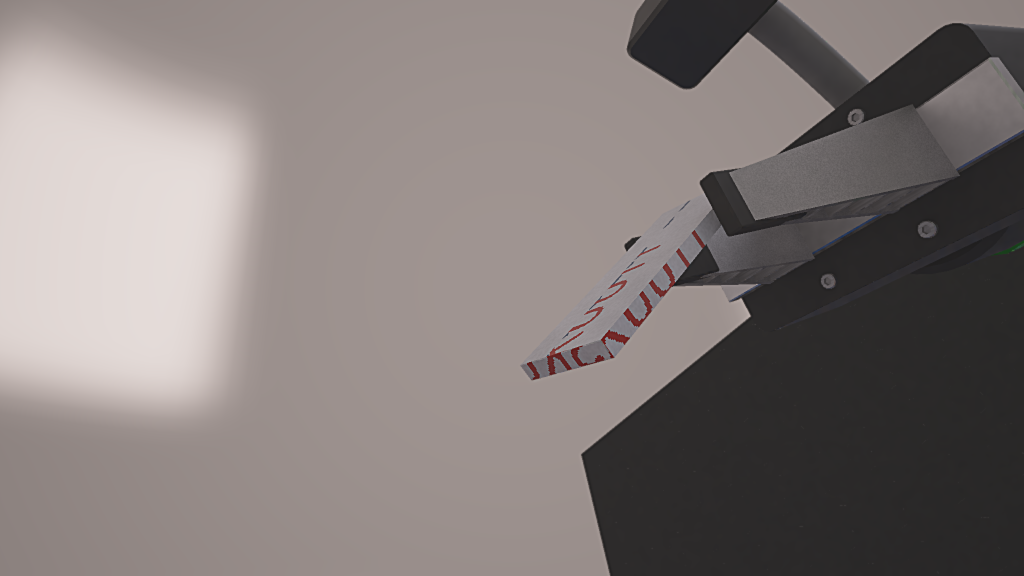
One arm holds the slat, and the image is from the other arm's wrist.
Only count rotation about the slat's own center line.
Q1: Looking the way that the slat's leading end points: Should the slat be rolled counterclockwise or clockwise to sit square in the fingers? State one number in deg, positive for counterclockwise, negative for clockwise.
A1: -11
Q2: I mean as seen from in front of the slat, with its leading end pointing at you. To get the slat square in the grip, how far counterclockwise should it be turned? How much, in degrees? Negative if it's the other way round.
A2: 11
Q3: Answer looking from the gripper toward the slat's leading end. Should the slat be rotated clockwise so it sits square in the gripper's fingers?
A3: Yes
